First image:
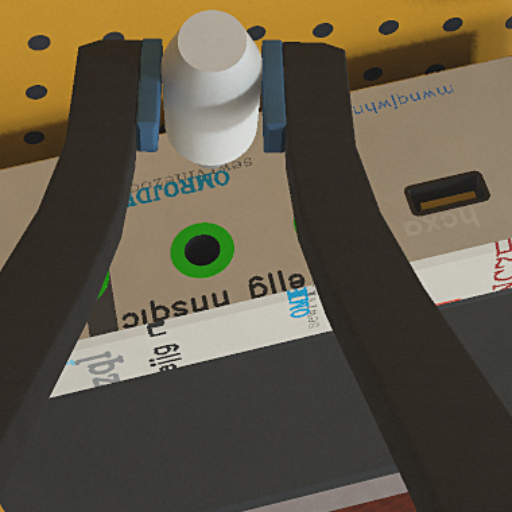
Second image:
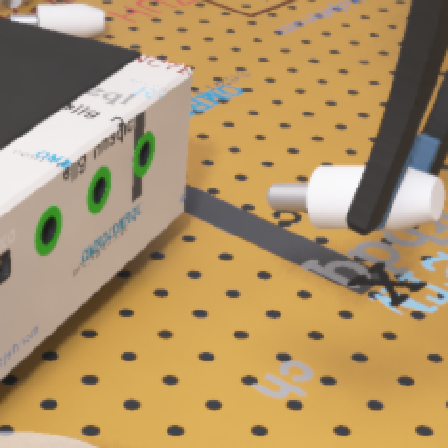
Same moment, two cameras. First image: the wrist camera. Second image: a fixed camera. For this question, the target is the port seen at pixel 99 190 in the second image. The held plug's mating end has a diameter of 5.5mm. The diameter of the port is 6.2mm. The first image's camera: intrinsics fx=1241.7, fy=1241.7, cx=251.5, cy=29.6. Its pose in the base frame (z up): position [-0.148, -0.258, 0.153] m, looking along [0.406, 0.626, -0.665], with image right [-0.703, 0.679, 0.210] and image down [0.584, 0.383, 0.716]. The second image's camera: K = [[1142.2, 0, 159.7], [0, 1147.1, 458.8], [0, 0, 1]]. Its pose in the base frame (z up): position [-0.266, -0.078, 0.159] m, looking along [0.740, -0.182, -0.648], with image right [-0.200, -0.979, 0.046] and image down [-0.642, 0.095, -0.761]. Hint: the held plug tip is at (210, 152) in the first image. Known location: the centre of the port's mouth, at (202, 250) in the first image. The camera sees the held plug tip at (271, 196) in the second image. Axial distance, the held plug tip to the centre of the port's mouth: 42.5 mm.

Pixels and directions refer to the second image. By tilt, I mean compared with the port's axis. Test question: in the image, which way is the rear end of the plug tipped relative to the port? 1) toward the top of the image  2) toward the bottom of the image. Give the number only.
1

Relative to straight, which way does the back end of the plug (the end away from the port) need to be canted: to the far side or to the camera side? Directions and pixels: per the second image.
Far side

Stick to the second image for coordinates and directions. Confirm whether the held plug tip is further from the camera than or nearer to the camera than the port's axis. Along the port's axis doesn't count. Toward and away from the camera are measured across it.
Nearer

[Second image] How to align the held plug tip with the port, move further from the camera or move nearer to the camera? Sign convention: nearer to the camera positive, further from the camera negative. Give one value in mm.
-9.4

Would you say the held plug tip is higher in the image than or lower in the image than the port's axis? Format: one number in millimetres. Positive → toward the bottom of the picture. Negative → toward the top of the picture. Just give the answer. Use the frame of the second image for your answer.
-8.6

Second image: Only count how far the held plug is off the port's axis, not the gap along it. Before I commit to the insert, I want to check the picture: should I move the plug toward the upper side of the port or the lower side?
Move it toward the lower side in the picture.
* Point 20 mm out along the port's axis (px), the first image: (187, 182)
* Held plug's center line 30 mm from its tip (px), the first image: (212, 59)
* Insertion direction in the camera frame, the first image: [0.08, 0.66, 0.74]
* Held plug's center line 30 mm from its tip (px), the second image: (411, 198)
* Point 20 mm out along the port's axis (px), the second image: (178, 213)
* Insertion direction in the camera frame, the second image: [-0.89, -0.33, 0.32]
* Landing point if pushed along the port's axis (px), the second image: (91, 146)
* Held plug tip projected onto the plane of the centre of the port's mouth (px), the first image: (239, 306)

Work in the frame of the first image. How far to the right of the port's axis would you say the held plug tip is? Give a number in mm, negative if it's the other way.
+4.2

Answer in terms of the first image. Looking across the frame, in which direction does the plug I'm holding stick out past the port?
To the right.

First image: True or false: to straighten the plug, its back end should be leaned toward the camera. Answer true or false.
false
